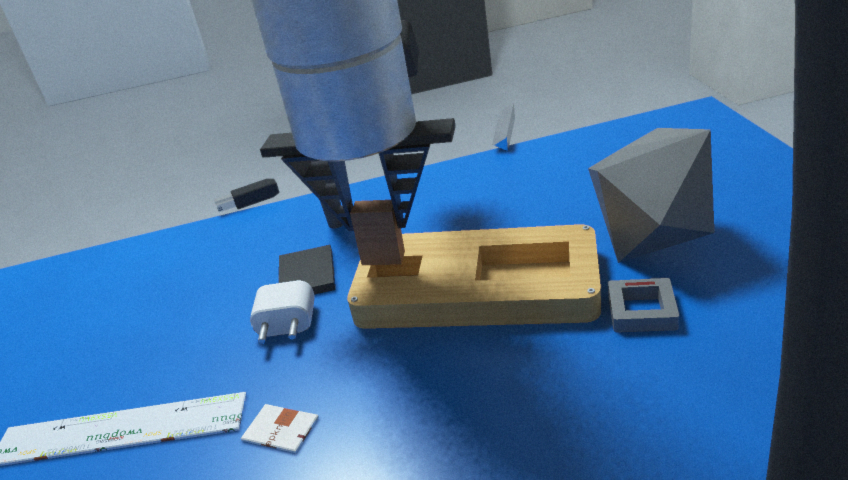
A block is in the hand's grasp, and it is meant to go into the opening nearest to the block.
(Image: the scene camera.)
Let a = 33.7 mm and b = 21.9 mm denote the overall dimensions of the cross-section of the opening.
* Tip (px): [383, 258]
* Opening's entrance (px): [395, 266]
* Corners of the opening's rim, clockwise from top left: [373, 257], [422, 255], [418, 275], [366, 277]
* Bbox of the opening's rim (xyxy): [366, 255, 422, 277]
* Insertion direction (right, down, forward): [0.15, 0.82, 0.55]
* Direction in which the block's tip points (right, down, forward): [0.13, 0.82, 0.55]
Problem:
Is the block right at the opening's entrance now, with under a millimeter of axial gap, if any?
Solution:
No
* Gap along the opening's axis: 9.0 mm
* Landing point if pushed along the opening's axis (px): [386, 270]
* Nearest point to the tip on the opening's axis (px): [392, 255]
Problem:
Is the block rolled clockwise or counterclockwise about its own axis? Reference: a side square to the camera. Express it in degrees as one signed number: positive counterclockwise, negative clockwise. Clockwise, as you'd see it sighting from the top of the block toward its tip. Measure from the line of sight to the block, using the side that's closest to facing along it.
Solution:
-17
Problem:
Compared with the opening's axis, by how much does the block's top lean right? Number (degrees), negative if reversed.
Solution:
1
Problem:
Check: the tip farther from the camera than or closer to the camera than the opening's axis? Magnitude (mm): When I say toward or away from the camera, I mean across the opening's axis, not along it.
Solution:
2.0 mm closer
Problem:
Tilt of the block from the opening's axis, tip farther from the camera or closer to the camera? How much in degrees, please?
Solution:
0°
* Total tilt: 1°
